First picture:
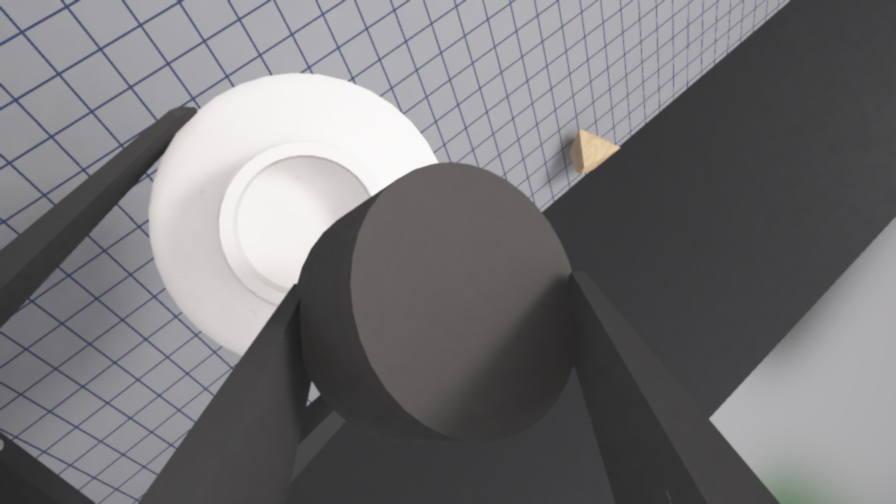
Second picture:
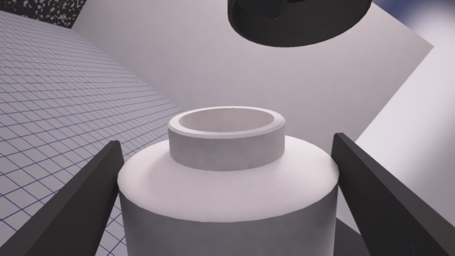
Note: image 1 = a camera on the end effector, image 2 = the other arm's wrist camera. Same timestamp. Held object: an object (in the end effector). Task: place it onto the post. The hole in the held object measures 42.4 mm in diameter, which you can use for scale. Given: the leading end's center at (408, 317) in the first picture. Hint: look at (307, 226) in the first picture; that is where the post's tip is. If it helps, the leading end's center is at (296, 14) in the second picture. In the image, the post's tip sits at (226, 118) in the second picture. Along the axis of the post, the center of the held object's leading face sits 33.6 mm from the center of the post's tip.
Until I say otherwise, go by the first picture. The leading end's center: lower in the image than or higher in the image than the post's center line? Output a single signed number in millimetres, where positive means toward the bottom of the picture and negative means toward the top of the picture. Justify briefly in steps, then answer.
Leading end at (408, 317), post at (307, 226)
Gap along the axis ≈ 33.6 mm
Pushed straight on, it lands at (386, 290)
Its miss has a component of 65.8 px toward the bottom of the picture
Scale that way ≈ 4.16 px/mm
Offset = 65.8 / 4.16 = 15.8 mm
Final answer: 15.8
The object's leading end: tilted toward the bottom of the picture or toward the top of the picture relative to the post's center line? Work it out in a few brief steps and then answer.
Leading end at (408, 317)
20 mm back along its center line: (470, 297)
If it were straight, that would be at (428, 341)
The difference has a component of 38.5 px toward the top of the picture
At about 6.12 px/mm, that's 38.5 / 6.12 = 6.3 mm
Its rear end leans asin(6.3 / 20) = 18° that way, so its leading end points toward the bottom of the picture
Final answer: down
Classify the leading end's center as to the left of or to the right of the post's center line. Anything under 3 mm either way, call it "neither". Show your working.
Leading end at (408, 317), post at (307, 226)
Gap along the axis ≈ 33.6 mm
Pushed straight on, it lands at (386, 290)
Its miss has a component of 77.4 px to the right
Scale that way ≈ 4.23 px/mm
Offset = 77.4 / 4.23 = 18.3 mm
Final answer: right
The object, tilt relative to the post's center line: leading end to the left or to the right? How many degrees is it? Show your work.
Leading end at (408, 317)
20 mm back along its center line: (470, 297)
If it were straight, that would be at (428, 341)
The difference has a component of 45.7 px to the right
At about 6.06 px/mm, that's 45.7 / 6.06 = 7.5 mm
Its rear end leans asin(7.5 / 20) = 22° that way, so its leading end points to the left
Final answer: left, 22 deg
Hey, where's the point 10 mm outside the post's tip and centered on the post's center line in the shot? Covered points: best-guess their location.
(307, 228)
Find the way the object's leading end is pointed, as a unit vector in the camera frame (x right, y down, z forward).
[-0.56, 0.24, 0.79]
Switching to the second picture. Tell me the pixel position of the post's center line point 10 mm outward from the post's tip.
(225, 89)
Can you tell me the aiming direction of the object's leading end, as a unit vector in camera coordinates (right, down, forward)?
[-0.01, 0.97, -0.23]
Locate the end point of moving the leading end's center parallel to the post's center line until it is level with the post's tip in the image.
(293, 114)
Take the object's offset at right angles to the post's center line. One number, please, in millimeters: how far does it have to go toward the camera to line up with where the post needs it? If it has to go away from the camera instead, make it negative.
+4.8 mm
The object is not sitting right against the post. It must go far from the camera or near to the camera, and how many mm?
Near to the camera, by 4.8 mm.
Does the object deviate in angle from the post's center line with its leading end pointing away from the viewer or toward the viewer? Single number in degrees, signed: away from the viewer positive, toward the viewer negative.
-29
